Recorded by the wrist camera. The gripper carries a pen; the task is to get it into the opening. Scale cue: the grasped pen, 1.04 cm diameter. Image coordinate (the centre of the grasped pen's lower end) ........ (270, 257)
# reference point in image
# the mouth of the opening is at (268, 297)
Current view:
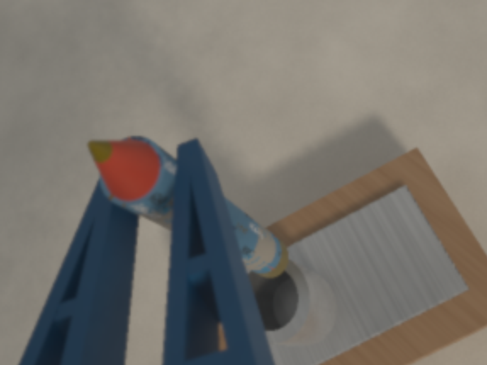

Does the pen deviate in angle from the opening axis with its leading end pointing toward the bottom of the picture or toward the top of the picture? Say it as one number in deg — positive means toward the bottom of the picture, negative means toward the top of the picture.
1

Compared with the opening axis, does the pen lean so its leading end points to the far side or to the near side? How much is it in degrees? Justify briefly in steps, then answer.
If it were straight, the pen would be seen about 16° from end-on
It's seen about 15° from end-on
Its back end leans 16 - 15 = 1° to the near side, so its leading end points to the far side
Answer: 1° to the far side

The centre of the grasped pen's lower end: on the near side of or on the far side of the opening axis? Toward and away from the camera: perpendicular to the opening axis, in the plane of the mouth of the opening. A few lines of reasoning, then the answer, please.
Leading end at (270, 257), opening at (268, 297)
Gap along the axis ≈ 12.9 mm
Pushed straight in, it lands at (281, 262)
Its miss has a component of 3.3 px to the near side
Scale that way ≈ 3.55 px/mm
Offset = 3.3 / 3.55 = 0.9 mm
Answer: Near side

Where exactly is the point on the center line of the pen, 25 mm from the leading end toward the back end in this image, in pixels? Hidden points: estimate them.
(246, 242)

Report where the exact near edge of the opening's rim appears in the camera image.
(297, 308)

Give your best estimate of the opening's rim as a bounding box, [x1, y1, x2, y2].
[239, 264, 298, 331]

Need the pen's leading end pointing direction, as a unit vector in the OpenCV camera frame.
[0.32, 0.44, 0.84]
